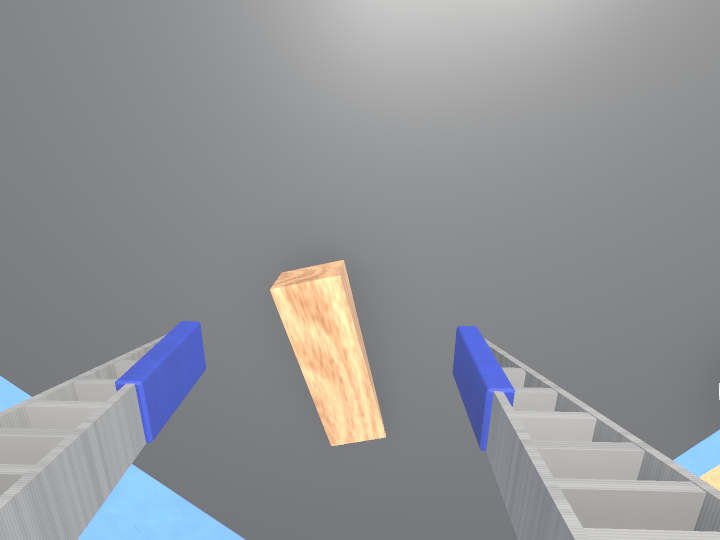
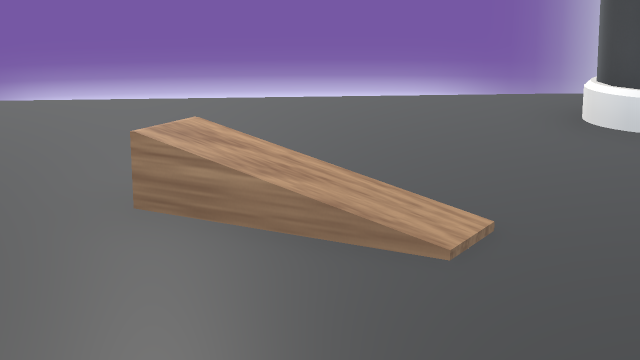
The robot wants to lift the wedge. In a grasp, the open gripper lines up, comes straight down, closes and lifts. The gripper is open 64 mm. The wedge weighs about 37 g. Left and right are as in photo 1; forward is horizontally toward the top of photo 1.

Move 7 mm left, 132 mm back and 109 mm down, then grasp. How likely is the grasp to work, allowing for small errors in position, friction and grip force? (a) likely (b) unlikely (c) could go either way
c
